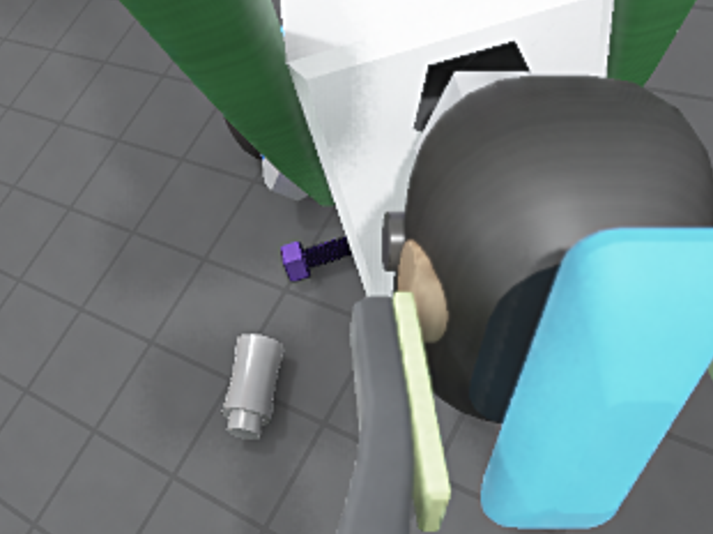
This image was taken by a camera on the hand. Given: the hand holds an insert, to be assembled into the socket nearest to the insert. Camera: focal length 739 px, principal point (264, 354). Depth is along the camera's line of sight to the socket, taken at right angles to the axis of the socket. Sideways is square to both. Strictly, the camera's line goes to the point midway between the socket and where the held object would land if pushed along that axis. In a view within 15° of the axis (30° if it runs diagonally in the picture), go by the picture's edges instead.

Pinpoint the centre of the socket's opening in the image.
(474, 97)
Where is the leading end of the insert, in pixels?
(480, 115)
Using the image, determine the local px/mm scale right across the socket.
6.0
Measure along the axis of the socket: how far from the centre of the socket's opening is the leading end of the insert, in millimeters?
4.6 mm
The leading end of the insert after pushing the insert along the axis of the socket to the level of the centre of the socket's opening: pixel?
(474, 97)
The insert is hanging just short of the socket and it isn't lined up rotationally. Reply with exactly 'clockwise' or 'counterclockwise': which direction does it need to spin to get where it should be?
counterclockwise
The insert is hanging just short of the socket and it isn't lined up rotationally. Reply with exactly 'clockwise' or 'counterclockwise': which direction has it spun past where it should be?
clockwise
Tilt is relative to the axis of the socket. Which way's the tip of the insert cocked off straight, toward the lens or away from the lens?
Away
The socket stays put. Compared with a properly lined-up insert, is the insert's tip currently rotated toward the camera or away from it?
The tip is rotated 13.6° away from the camera.
